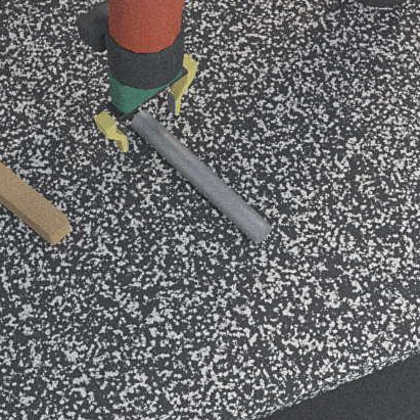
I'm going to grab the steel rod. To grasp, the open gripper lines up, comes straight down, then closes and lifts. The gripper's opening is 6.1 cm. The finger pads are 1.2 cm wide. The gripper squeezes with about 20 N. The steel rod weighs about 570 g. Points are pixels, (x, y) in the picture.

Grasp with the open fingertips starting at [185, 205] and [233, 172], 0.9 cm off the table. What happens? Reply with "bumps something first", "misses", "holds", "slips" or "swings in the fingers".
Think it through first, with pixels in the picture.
Way in: clear.
The fingers overlap it by 1.4 cm from their tips.
Width at the pads: 2.3 cm
Once gripped, the pads press on it head-on.
Weight: about 570 g
Center of mass: [199, 175], 1.7 cm horizontally from the middle of where it's gripped
The pads can hold that.
Answer: holds
